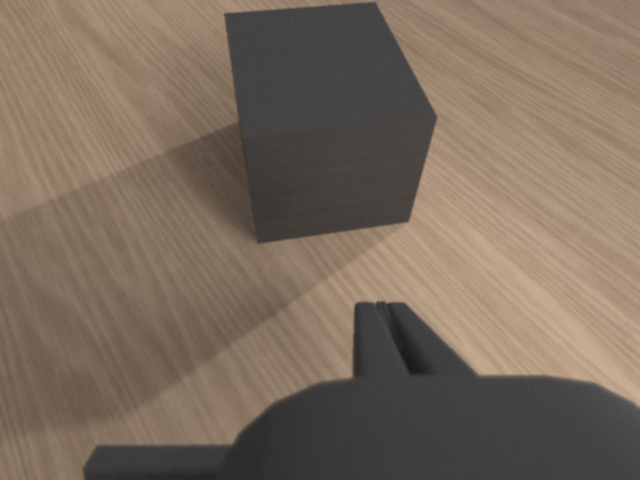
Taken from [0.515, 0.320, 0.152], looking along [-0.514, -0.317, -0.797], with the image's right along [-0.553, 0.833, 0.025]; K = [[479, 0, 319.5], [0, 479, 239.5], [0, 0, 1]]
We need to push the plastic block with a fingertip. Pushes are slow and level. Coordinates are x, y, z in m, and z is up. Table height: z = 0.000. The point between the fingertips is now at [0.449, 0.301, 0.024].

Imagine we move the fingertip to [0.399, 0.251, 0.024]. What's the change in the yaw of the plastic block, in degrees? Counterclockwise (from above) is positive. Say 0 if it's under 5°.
0

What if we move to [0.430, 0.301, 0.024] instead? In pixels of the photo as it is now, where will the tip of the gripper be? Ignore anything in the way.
[408, 281]
